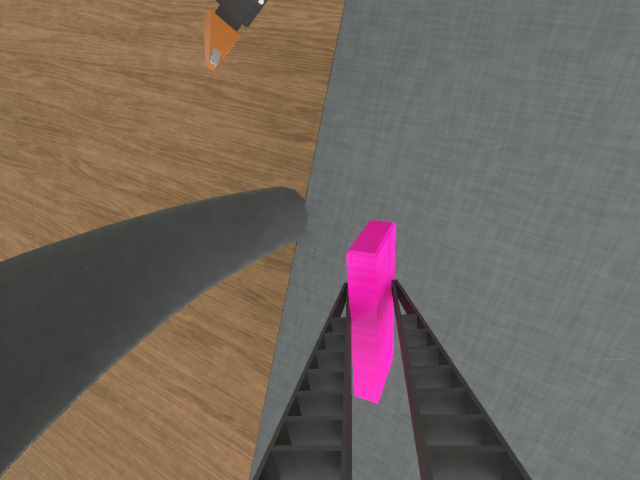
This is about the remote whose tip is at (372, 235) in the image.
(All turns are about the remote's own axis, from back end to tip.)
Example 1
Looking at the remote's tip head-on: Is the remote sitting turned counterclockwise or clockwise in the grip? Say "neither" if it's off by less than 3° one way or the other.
clockwise
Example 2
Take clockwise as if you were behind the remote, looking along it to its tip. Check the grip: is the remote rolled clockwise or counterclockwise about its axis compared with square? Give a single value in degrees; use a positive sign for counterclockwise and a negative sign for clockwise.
19
